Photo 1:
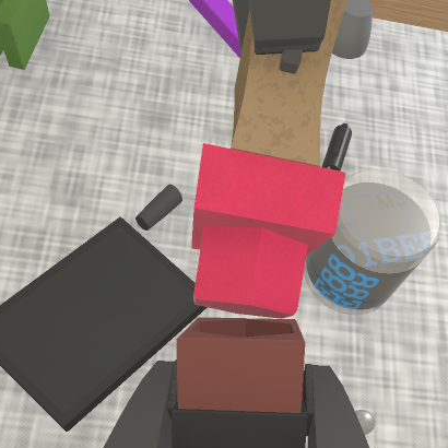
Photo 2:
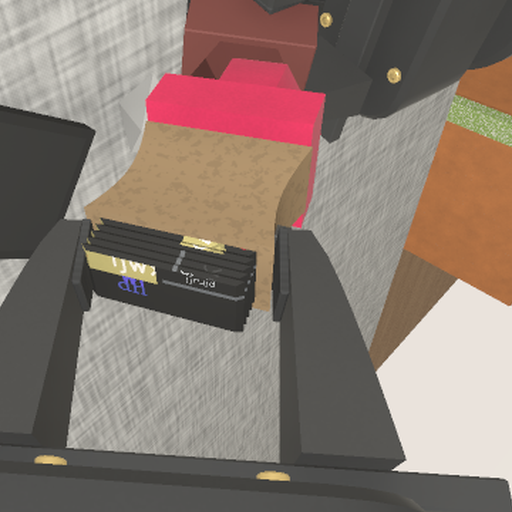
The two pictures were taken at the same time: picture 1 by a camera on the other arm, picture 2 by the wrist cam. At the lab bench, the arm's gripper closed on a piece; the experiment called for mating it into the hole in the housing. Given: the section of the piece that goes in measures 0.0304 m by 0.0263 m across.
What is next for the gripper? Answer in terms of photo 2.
Tilt the piece's tail end 12° to the right and 8° further from the camera, pivoting on its leading end. Roll it 9° clockwise, as seen from its tail end. Shift the piece 6 mm to the left and 1 mm nearer to the camera. Then guide it straight in.
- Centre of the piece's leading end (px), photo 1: (241, 309)
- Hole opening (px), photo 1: (243, 327)
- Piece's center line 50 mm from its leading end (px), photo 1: (271, 114)
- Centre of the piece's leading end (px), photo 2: (259, 102)
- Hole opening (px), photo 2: (241, 85)
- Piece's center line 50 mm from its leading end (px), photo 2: (201, 214)
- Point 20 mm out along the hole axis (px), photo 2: (235, 134)
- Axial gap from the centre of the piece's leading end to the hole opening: 6 mm
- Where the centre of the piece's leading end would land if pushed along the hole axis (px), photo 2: (260, 89)
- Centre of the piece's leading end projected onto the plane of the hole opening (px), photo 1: (241, 330)
